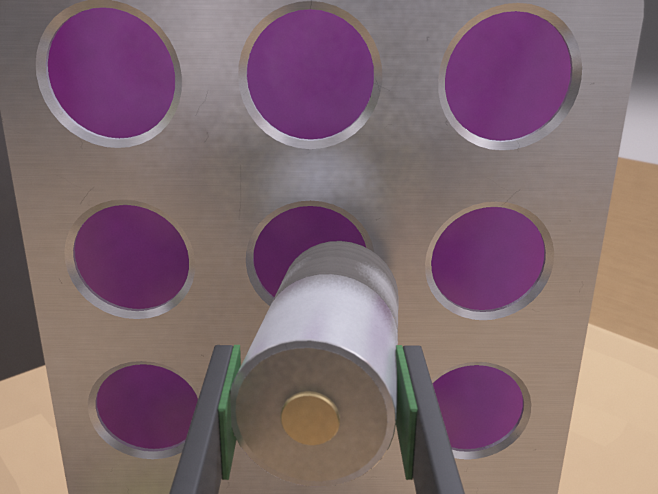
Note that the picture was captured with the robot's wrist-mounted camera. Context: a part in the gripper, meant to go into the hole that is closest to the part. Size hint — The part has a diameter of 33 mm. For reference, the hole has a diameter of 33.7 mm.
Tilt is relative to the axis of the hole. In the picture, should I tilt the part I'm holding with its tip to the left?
Yes

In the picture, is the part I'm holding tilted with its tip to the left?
No

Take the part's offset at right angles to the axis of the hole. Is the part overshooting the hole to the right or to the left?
right

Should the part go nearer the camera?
Yes

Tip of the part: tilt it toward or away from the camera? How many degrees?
Toward, 4°

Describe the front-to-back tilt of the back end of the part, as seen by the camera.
Leaning toward the camera

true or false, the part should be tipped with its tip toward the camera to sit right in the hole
true
